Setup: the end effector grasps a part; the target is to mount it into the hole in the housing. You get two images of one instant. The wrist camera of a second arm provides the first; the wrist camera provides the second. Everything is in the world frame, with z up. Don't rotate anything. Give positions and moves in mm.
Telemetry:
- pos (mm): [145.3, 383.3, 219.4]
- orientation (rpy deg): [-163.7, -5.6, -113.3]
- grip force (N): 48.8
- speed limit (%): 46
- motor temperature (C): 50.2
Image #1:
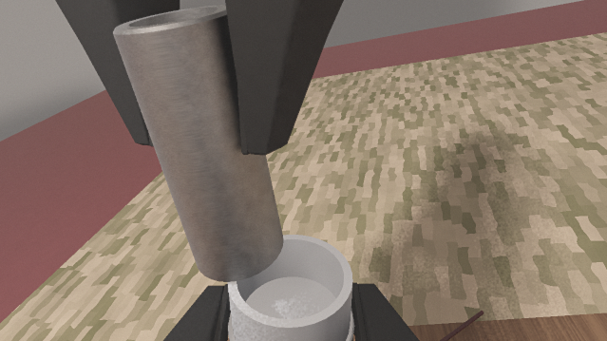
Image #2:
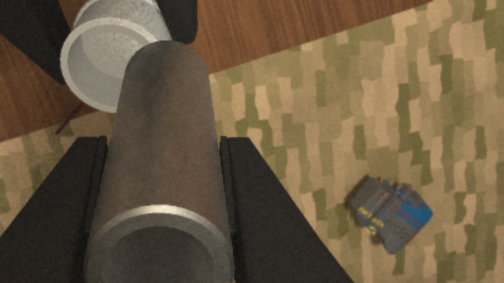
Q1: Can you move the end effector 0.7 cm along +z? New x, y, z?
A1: [145.3, 383.3, 226.4]
